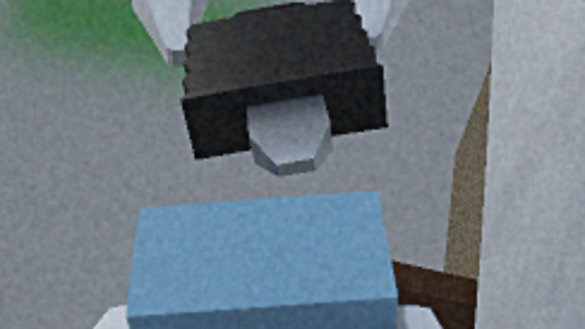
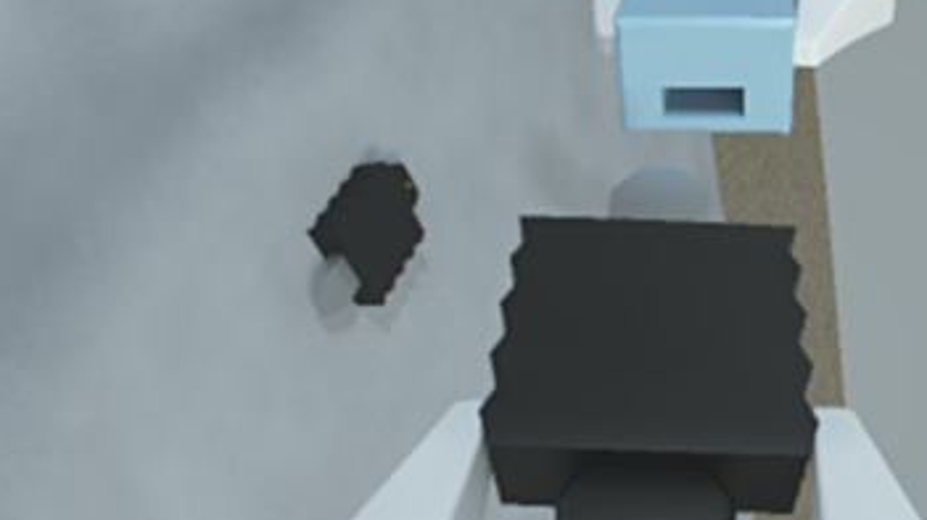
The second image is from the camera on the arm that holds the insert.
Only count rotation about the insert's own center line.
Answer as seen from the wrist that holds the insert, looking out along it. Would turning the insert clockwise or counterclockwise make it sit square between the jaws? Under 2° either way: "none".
counterclockwise

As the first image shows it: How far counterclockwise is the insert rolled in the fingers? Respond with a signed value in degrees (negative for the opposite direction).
5
